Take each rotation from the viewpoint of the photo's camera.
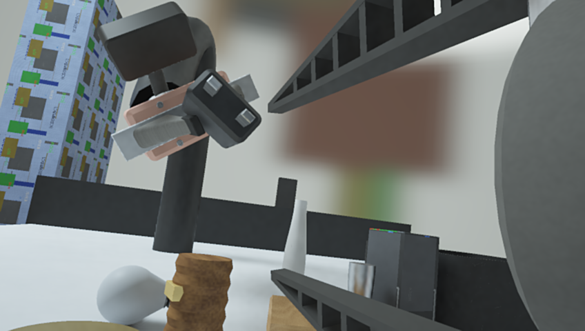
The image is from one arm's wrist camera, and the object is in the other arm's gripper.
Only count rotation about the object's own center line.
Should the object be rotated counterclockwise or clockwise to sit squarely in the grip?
Clockwise

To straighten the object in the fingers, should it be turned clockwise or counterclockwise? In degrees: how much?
19° clockwise
